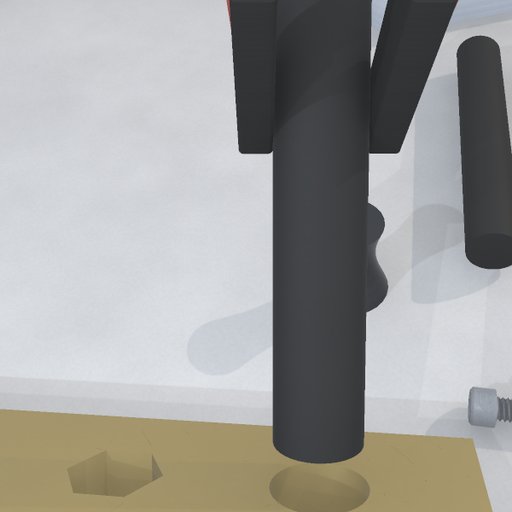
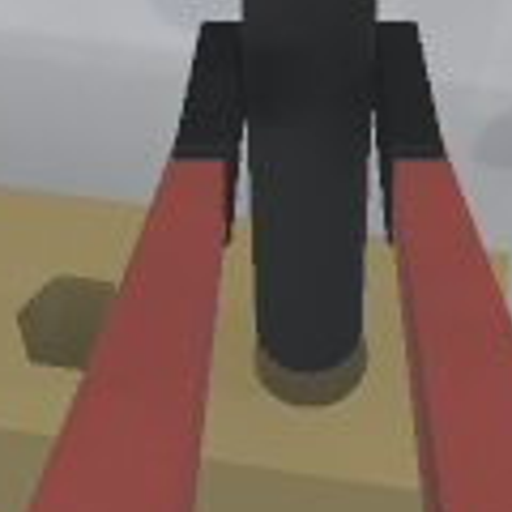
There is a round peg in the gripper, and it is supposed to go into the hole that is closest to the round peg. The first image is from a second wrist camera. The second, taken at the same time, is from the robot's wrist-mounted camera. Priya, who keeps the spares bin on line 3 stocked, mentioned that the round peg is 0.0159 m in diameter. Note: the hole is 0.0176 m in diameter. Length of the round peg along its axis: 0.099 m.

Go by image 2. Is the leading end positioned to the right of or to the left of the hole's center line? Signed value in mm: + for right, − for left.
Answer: -0.2
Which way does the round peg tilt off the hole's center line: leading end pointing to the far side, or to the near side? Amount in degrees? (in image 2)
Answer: 0°
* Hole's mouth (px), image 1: [319, 487]
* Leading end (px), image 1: [318, 441]
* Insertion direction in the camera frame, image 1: [0.00, 0.99, 0.14]
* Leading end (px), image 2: [308, 324]
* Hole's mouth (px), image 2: [310, 354]
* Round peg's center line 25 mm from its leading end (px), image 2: [308, 230]
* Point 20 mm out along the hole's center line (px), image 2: [310, 284]
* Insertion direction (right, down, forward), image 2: [0.00, 0.69, 0.72]
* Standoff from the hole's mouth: 8.3 mm
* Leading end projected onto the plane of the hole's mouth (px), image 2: [308, 353]
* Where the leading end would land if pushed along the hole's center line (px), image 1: [317, 486]
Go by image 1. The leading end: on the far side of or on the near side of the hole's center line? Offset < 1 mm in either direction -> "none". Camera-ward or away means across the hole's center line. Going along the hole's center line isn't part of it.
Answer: none
